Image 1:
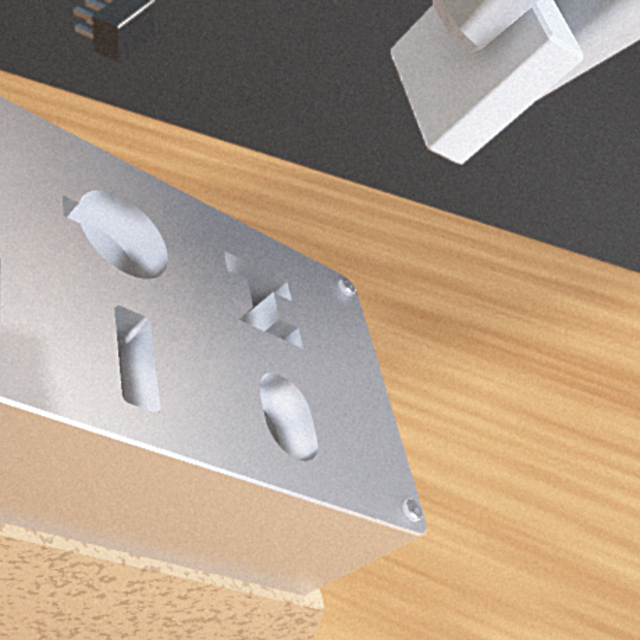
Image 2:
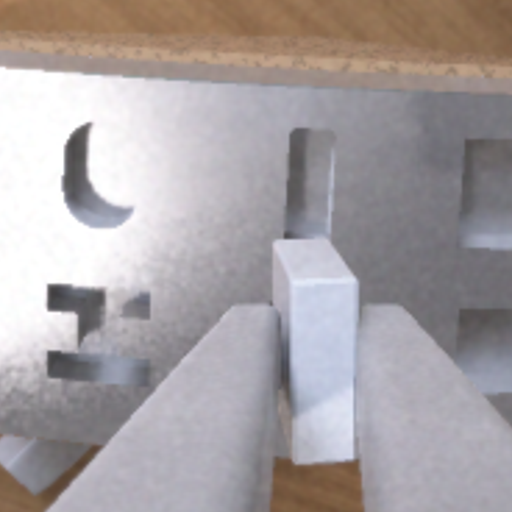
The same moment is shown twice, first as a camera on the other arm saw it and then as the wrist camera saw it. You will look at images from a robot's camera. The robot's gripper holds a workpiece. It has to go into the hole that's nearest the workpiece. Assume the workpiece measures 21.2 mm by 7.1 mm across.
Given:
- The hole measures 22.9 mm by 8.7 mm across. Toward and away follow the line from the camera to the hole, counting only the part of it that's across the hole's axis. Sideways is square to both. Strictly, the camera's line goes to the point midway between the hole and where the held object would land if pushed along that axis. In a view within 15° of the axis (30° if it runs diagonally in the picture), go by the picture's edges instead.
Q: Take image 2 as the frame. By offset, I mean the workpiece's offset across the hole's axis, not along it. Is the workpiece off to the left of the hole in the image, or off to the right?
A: It's off to the left.
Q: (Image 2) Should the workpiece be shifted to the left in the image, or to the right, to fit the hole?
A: It should be shifted to the right.
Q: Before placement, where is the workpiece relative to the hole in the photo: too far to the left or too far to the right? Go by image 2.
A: It's too far to the left.
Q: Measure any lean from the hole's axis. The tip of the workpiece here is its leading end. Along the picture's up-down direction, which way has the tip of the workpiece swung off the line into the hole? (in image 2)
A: Downward
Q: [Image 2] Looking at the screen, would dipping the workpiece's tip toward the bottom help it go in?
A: No
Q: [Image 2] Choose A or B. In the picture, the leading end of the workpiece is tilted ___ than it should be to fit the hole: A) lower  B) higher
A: A
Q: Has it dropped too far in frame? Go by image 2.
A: Yes
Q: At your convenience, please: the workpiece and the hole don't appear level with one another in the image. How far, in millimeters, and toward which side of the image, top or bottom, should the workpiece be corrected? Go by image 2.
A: Toward the top, 3.2 mm
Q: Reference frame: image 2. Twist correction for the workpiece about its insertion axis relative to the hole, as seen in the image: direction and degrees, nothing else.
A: clockwise 3°
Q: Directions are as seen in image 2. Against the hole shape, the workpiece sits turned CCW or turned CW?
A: CCW
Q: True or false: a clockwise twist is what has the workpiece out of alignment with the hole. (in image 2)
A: False
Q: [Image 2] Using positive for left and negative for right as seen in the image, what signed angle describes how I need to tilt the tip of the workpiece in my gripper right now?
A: -5°
